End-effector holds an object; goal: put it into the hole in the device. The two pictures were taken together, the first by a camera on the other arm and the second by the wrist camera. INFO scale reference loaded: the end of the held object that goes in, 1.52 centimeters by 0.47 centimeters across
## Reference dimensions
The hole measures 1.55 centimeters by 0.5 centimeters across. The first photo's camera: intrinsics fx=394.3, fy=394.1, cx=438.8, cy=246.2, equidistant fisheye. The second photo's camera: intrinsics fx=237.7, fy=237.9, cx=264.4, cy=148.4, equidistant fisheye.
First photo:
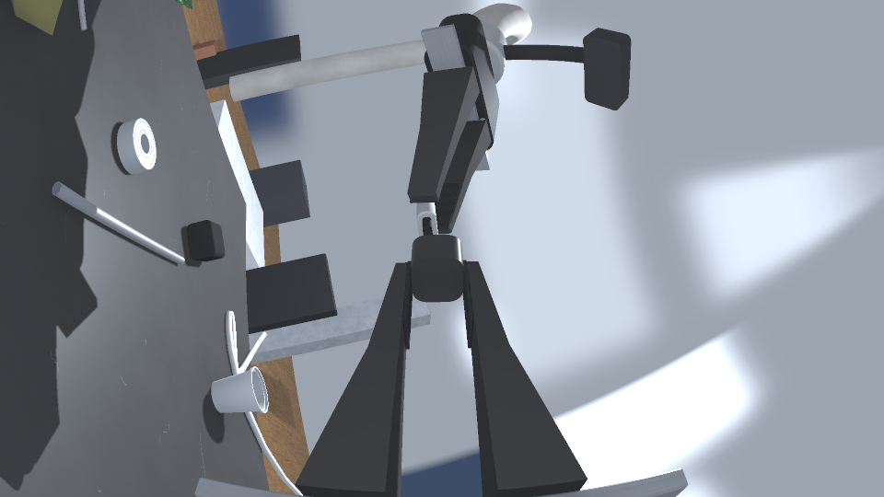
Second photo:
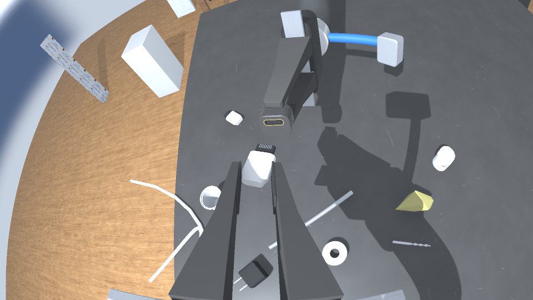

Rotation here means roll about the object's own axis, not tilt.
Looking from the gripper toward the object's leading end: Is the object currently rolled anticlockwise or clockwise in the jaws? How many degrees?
Anticlockwise, 11.3°

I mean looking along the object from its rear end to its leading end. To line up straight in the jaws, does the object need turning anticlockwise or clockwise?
Clockwise

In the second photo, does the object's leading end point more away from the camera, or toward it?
Away

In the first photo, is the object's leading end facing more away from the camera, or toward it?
Toward

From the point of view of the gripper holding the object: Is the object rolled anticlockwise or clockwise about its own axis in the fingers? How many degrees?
Anticlockwise, 11.3°

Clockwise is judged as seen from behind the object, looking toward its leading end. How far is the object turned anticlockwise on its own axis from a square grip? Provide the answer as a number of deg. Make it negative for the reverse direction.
11.3
